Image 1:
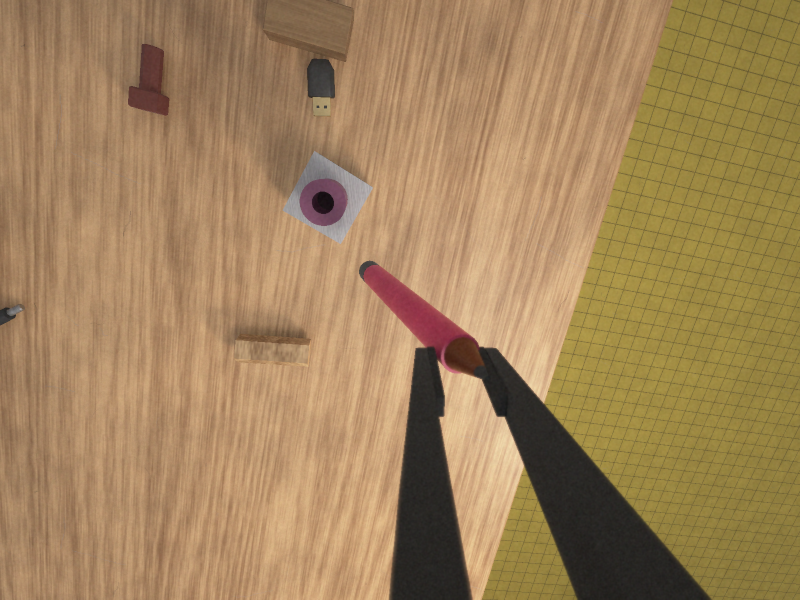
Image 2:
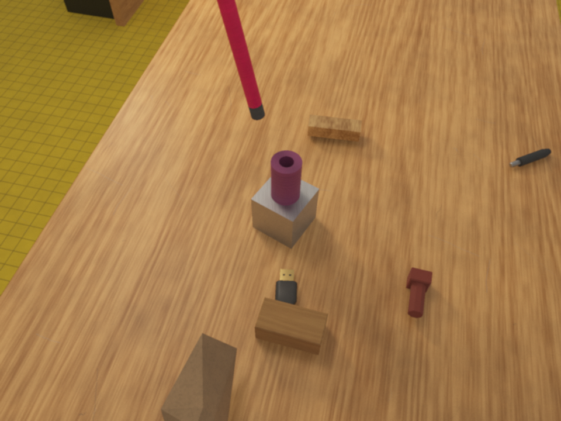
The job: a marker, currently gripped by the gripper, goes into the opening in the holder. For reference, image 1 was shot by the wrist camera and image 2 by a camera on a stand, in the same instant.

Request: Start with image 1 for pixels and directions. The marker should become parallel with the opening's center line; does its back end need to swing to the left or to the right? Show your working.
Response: Leading end at (369, 270)
50 mm back along its center line: (392, 292)
If it were straight, that would be at (372, 295)
The difference has a component of 20.6 px to the right
At about 2.27 px/mm, that's 20.6 / 2.27 = 9.1 mm
Its back end leans asin(9.1 / 50) = 10° that way, so its leading end points to the left
Answer: Left
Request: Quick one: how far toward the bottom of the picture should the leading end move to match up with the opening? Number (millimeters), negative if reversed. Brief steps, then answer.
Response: Leading end at (369, 270), opening at (322, 202)
Gap along the axis ≈ 14.9 mm
Pushed straight in, it lands at (368, 265)
Its miss has a component of 63.2 px toward the bottom of the picture
Scale that way ≈ 1.76 px/mm
Offset = 63.2 / 1.76 = 35.9 mm
Answer: -35.9
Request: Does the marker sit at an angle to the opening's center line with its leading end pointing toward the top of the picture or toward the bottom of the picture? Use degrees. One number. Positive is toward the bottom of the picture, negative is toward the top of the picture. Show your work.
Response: Leading end at (369, 270)
50 mm back along its center line: (392, 292)
If it were straight, that would be at (372, 295)
The difference has a component of 2.0 px toward the top of the picture
At about 2.19 px/mm, that's 2.0 / 2.19 = 0.9 mm
Its back end leans asin(0.9 / 50) = 1° that way, so its leading end points toward the bottom of the picture
Answer: +1
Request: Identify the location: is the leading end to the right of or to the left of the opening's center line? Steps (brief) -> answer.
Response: Leading end at (369, 270), opening at (322, 202)
Gap along the axis ≈ 14.9 mm
Pushed straight in, it lands at (368, 265)
Its miss has a component of 43.3 px to the right
Scale that way ≈ 1.76 px/mm
Offset = 43.3 / 1.76 = 24.6 mm
Answer: Right
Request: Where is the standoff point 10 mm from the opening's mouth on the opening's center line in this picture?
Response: (321, 203)
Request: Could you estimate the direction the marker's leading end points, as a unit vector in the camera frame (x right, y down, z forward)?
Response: [-0.27, -0.25, 0.93]
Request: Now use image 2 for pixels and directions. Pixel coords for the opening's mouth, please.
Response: (286, 161)
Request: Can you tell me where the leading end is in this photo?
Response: (258, 116)
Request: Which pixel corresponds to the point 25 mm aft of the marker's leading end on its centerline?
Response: (251, 92)
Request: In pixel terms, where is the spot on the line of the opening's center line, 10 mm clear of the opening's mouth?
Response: (286, 153)
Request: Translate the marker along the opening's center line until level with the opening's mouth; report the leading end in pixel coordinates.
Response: (258, 129)
